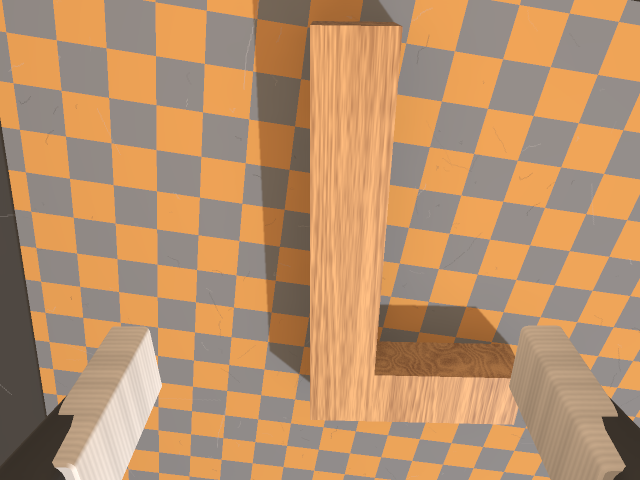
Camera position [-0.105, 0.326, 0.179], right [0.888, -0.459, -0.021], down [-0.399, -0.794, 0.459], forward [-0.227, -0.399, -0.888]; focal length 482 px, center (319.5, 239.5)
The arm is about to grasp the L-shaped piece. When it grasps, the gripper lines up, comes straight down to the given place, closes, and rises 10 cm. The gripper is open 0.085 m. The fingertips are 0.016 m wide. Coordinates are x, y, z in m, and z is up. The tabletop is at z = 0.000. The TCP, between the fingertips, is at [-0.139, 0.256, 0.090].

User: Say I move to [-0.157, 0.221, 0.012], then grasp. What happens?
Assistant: It's held firmly, and lifts cleanly.
